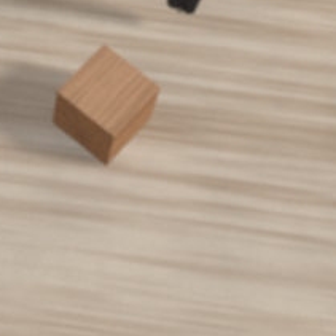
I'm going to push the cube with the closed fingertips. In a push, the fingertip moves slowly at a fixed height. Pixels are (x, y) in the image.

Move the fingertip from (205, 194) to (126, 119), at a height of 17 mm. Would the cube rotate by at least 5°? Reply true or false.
false
